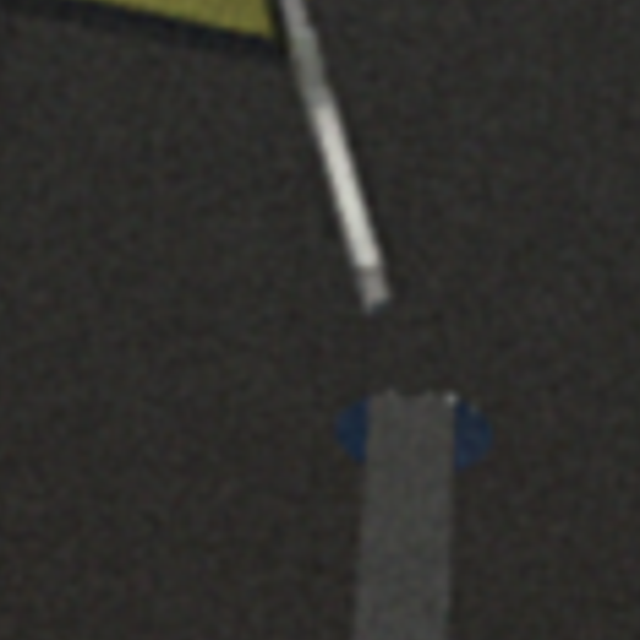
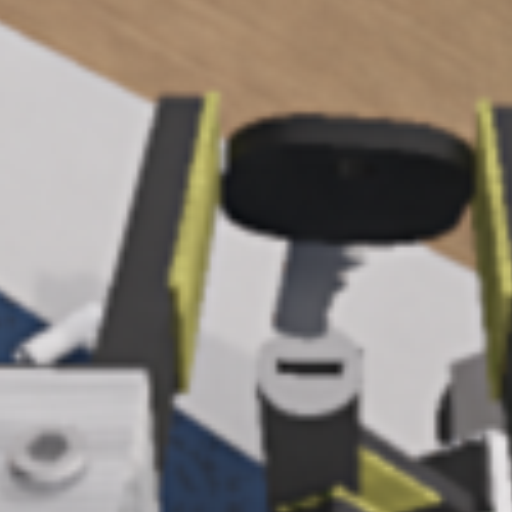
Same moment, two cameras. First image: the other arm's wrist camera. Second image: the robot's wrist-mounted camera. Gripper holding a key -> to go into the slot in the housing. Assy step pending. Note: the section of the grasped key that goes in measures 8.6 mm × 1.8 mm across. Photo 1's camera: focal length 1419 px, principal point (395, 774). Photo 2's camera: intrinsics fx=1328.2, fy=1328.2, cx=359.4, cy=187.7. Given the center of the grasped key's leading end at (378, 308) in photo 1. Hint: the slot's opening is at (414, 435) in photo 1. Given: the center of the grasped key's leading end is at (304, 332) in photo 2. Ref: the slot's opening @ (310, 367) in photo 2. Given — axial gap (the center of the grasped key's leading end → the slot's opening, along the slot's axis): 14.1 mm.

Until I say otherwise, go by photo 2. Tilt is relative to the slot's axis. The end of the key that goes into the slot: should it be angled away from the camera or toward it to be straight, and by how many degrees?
Toward the camera, 18°
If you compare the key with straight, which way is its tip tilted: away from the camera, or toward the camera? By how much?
Away from the camera, 18 degrees
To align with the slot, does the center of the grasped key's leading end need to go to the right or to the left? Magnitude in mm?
0.5 mm right
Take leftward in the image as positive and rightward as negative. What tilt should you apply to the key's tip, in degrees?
-6°
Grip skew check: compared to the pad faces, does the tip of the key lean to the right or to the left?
Left
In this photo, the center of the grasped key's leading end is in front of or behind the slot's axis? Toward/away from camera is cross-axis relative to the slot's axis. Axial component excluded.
In front
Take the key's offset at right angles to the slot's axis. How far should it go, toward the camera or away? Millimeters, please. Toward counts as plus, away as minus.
-4.1 mm
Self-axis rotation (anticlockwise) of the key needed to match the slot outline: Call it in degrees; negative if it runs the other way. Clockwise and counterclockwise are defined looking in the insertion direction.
-1
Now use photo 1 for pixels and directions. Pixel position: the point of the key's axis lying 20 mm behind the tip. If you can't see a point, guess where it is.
(326, 130)
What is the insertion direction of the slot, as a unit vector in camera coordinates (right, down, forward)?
[-0.05, 0.95, -0.31]
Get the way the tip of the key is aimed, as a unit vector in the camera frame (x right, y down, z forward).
[0.26, 0.95, -0.19]
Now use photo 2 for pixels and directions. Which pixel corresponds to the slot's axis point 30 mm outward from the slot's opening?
(304, 223)
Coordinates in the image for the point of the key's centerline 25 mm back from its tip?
(324, 261)
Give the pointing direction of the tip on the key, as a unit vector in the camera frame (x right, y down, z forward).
[-0.12, 0.40, 0.91]
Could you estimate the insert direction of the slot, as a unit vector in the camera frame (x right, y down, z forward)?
[-0.01, 0.66, 0.75]
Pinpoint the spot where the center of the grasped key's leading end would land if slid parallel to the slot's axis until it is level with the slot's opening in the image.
(307, 394)
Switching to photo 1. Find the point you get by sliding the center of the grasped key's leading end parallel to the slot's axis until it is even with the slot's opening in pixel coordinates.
(369, 435)
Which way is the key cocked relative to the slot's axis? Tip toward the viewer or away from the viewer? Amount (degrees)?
6° away
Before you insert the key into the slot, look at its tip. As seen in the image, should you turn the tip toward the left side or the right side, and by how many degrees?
The left side, 18 degrees
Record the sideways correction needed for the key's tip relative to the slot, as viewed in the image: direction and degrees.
Left, 18°
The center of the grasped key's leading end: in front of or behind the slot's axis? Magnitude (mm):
0.5 mm behind
